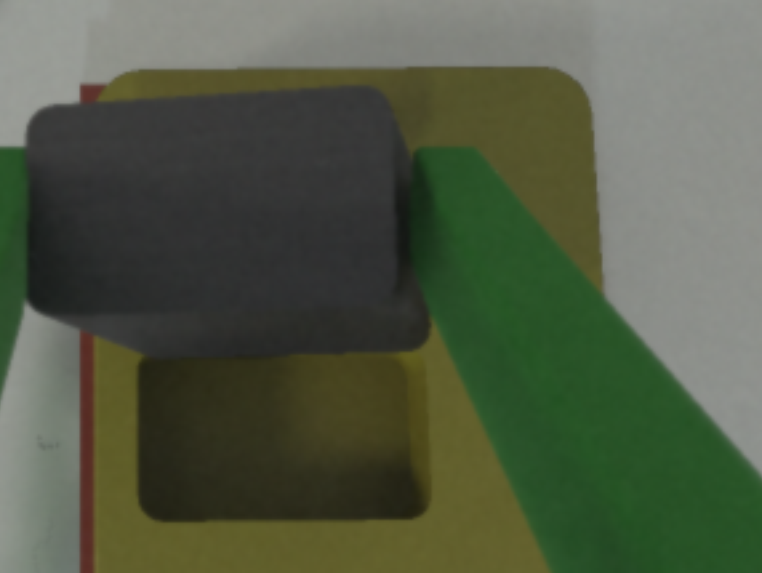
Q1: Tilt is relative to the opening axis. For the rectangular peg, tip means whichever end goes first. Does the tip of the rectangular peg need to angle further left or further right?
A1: Further left

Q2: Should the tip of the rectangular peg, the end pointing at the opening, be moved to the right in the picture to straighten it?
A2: No

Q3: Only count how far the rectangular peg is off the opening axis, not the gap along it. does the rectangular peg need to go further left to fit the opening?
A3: no

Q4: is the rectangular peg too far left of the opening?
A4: yes

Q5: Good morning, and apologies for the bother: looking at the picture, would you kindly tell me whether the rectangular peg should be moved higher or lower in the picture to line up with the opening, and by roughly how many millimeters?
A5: Lower, by 20.0 mm

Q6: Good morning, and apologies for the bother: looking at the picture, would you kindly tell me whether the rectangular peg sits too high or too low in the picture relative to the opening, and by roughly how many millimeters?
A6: Too high, by 20.0 mm
